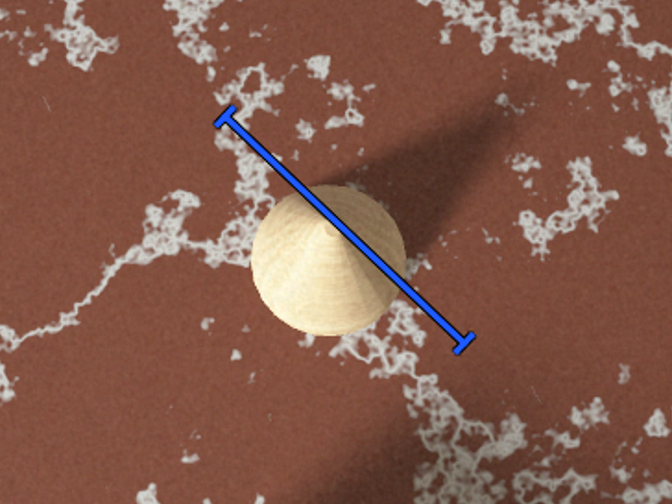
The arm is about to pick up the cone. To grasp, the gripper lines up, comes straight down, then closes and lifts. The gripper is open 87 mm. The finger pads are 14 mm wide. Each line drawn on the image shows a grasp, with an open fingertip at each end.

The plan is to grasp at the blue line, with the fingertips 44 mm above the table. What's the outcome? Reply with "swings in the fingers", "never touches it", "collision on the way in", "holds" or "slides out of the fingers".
never touches it
